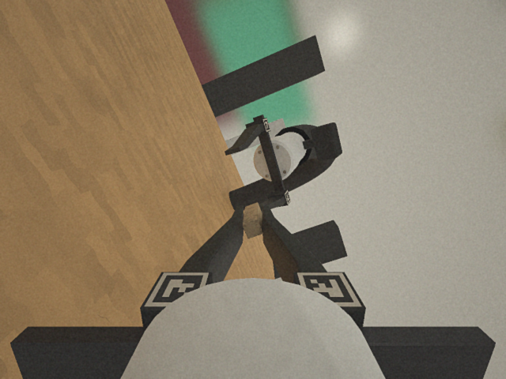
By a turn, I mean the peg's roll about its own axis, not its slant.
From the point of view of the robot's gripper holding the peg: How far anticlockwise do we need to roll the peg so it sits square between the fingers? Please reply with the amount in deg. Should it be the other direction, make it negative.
-21
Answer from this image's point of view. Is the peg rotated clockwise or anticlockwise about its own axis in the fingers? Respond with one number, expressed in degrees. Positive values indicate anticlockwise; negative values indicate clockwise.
21
